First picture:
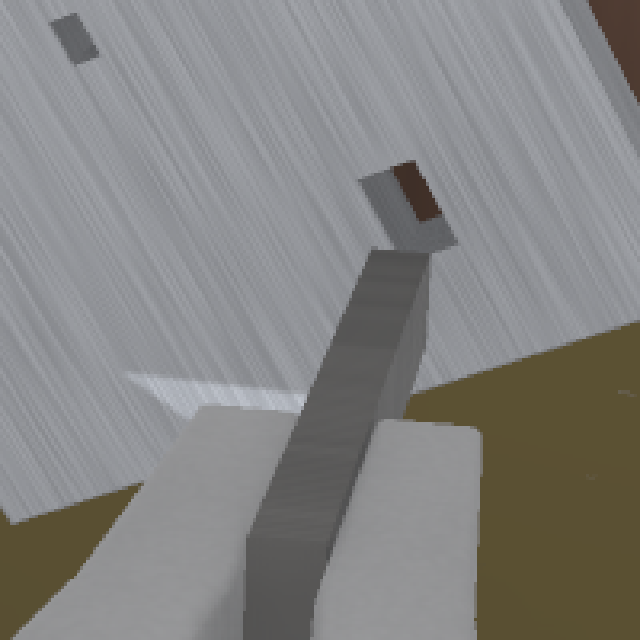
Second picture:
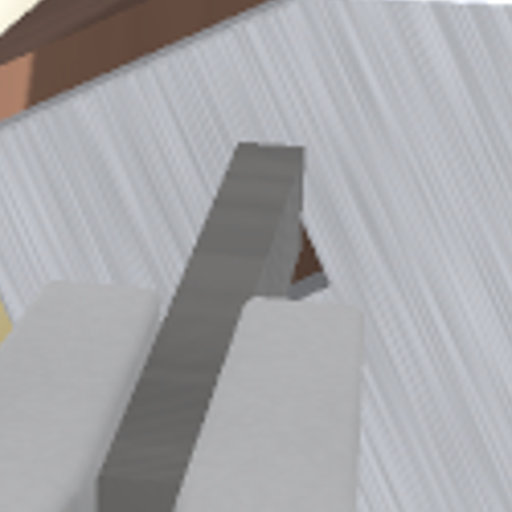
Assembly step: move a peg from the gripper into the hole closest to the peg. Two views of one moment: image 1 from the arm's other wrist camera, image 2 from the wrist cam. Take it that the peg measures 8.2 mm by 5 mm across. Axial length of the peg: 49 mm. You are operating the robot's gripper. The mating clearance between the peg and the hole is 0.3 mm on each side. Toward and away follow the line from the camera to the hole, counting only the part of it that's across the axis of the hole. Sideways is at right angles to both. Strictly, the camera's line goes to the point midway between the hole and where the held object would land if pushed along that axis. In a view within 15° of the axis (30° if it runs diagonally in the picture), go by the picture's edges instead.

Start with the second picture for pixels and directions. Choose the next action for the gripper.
Swing the peg's rear end 4.9° right and 11.1° up in the image, pivoting on its tip. Turn it 27.6° counterclockwise, as seen from its rear end. Move the peg 5.0 mm down in the image. Then slide it straight in.
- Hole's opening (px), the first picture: [408, 212]
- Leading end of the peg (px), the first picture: [398, 297]
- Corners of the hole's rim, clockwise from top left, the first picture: [357, 179], [413, 159], [459, 244], [403, 263]
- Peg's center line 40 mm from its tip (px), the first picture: [311, 531]
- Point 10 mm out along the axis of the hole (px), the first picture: [381, 276]
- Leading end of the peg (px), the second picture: [269, 196]
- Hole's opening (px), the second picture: [274, 248]
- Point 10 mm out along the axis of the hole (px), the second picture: [266, 279]
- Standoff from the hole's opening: 5.3 mm
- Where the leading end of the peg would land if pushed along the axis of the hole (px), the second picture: [273, 182]
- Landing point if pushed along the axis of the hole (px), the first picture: [412, 263]

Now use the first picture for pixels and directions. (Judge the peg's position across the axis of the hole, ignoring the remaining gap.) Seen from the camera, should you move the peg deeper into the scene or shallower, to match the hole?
Shallower
